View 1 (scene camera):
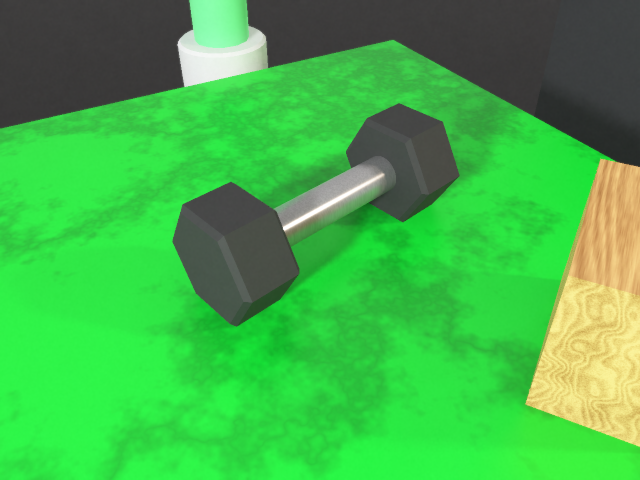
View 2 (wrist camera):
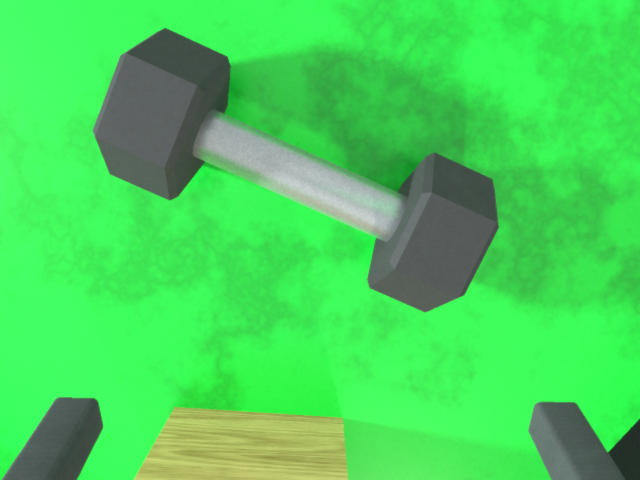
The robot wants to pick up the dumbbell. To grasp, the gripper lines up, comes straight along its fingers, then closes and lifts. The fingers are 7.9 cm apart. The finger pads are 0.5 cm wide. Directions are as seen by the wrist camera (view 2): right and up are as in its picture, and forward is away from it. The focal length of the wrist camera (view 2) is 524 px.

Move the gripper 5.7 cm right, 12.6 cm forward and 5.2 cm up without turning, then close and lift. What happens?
It slips out of the fingers as they lift.
